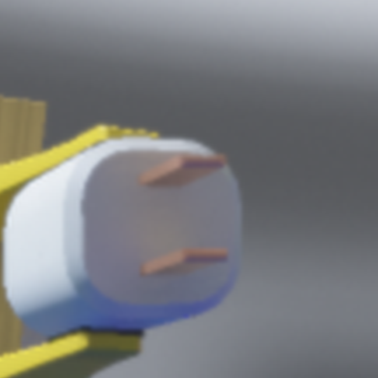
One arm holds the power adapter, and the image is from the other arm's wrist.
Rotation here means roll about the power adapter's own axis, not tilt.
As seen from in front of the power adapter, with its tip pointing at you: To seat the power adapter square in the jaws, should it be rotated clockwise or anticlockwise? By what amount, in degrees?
6° clockwise
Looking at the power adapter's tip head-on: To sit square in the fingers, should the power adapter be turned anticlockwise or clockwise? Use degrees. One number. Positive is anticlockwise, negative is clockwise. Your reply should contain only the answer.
-6
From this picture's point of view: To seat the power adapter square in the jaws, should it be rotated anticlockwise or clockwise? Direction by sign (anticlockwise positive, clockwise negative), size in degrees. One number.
-6
